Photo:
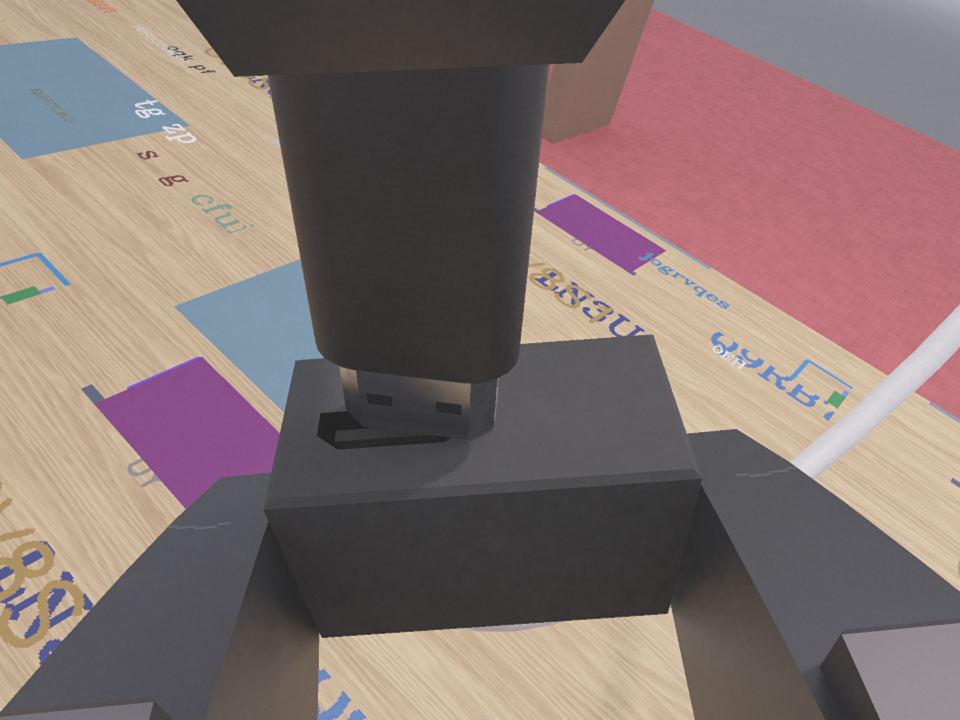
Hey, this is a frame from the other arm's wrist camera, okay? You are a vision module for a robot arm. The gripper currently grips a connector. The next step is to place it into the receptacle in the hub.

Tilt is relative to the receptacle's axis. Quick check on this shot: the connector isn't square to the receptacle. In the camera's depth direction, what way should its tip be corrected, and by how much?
Toward the camera, 3°

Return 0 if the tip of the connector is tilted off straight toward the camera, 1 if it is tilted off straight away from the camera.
1

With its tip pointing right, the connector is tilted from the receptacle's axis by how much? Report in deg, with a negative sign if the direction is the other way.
-5

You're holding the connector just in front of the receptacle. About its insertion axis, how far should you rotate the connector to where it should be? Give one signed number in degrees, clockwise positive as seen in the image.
-10°

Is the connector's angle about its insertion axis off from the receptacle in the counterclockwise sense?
No.

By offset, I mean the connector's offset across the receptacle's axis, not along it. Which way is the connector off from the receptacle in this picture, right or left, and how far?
Right, 2.7 mm
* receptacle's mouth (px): [392, 426]
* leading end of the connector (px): [420, 416]
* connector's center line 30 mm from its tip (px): [408, 112]
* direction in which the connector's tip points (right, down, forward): [-0.03, 0.71, 0.71]

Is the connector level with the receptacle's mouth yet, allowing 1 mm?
yes
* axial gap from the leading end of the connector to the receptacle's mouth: 0.8 mm
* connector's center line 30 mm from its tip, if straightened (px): [366, 105]
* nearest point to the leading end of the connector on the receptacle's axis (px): [391, 420]
